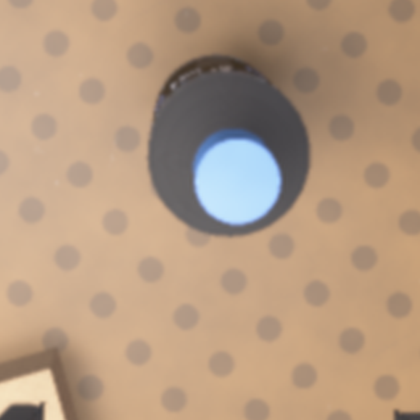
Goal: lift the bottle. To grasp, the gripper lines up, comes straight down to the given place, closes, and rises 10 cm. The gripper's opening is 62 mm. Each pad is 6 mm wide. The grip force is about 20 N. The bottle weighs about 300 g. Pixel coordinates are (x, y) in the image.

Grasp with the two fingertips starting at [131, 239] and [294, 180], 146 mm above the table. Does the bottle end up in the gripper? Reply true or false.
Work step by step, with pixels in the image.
Way in: clear.
The fingers overlap it by 22 mm from their tips.
They only catch its edge, so the first finger pushes it aside.
Answer: false
